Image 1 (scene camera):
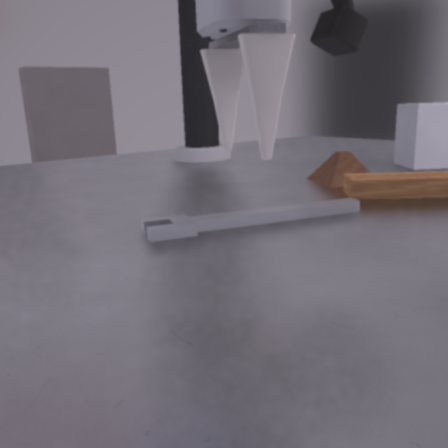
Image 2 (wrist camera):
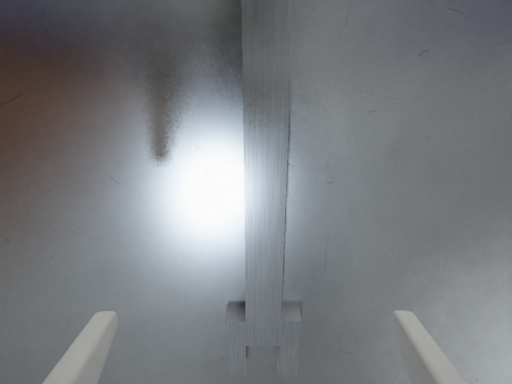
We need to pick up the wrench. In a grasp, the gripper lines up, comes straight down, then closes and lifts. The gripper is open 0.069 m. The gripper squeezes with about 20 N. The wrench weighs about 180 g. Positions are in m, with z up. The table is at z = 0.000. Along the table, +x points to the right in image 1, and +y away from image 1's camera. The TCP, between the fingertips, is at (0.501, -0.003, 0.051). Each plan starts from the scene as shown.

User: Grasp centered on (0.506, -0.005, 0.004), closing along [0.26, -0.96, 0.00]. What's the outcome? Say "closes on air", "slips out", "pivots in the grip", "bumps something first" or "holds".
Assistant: holds

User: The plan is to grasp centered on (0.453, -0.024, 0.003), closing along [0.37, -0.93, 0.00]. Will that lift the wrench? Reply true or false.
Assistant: true

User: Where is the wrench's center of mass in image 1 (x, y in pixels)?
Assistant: (249, 217)

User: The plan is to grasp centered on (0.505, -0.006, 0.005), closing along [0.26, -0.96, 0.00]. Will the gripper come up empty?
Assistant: No

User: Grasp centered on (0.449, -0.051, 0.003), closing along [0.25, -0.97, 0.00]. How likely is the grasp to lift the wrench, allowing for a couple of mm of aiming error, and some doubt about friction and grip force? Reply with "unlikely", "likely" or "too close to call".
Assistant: unlikely

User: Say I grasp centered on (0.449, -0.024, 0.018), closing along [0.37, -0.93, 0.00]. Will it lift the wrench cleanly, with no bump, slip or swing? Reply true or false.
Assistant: false
